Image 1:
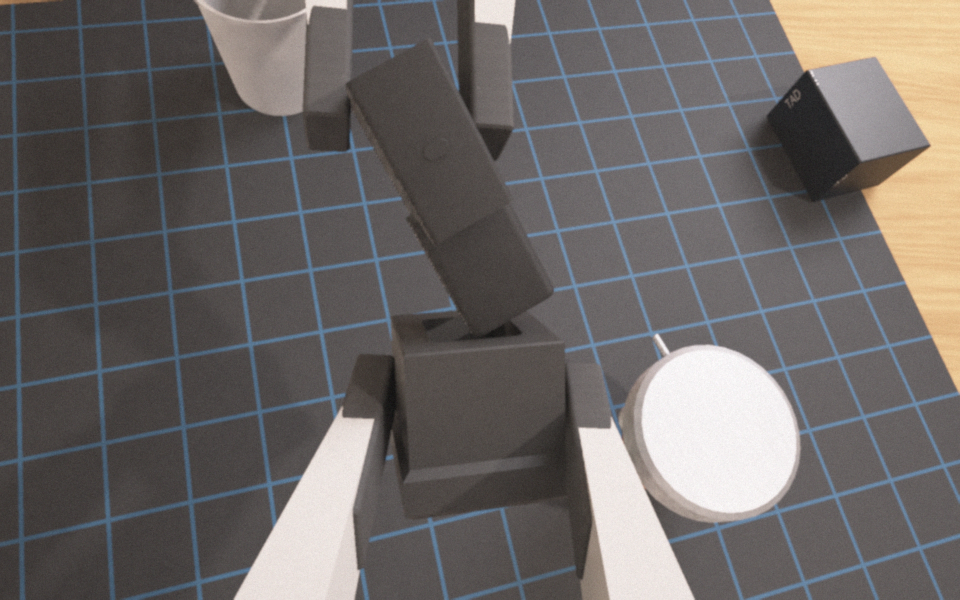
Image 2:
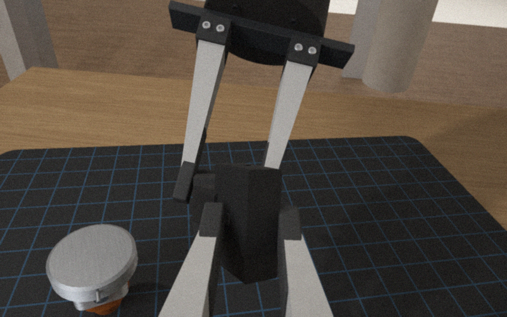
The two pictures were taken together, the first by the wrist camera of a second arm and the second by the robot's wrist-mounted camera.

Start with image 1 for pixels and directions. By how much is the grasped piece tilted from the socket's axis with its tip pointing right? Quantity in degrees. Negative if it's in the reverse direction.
26

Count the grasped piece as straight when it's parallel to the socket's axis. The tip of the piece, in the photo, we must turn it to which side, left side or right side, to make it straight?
left

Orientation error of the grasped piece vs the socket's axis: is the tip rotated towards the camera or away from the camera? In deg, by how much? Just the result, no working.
4° away

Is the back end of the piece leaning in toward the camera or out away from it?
toward

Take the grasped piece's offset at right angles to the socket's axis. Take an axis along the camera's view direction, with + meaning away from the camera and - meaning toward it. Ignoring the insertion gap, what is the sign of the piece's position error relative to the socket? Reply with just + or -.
-

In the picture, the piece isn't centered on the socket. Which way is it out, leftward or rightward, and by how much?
Rightward, 7.4 mm

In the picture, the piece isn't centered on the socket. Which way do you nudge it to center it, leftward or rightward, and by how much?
Leftward, 7.4 mm
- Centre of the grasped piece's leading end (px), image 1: [507, 306]
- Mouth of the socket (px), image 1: [470, 326]
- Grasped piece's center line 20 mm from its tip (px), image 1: [458, 215]
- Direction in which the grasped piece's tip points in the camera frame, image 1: [0.47, 0.85, 0.26]
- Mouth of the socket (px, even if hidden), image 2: [223, 207]
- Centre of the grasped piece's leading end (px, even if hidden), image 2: [209, 202]
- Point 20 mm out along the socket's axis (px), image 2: [223, 215]
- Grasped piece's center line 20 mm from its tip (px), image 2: [228, 210]
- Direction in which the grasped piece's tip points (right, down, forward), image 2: [-0.52, -0.08, 0.85]
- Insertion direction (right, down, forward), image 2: [-0.09, -0.05, 0.99]
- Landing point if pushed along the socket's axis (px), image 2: [209, 200]
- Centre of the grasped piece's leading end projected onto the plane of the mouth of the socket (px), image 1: [507, 328]
